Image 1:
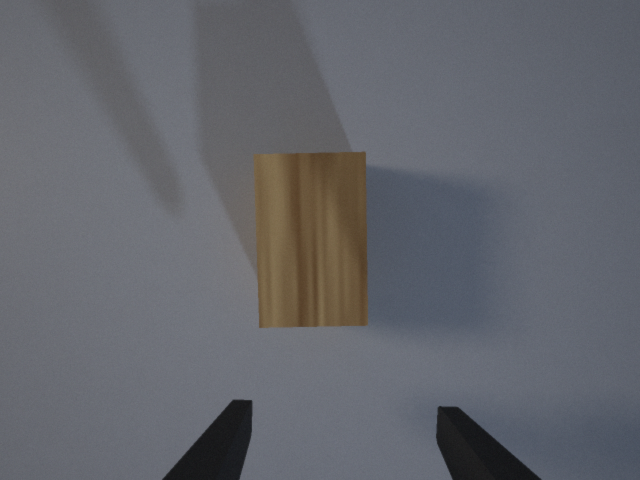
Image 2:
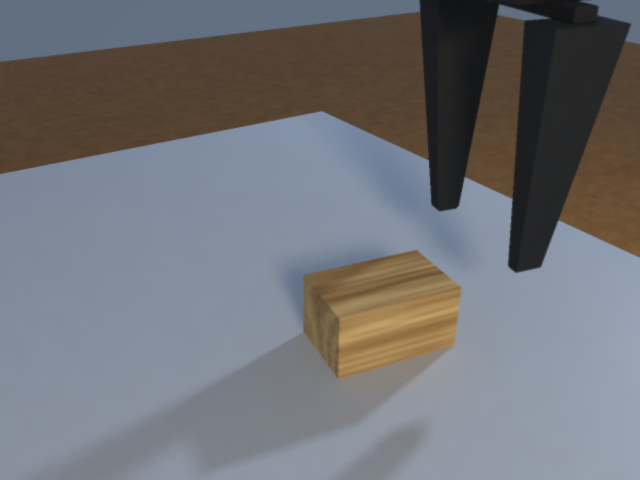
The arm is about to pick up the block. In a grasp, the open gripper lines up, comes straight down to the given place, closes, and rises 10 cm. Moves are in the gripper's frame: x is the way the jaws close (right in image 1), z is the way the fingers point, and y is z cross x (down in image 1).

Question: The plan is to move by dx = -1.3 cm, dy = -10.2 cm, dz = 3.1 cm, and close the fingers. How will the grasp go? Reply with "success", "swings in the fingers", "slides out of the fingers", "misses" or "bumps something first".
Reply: misses

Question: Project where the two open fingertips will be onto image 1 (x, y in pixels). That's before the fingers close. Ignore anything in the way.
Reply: [238, 126] and [394, 131]
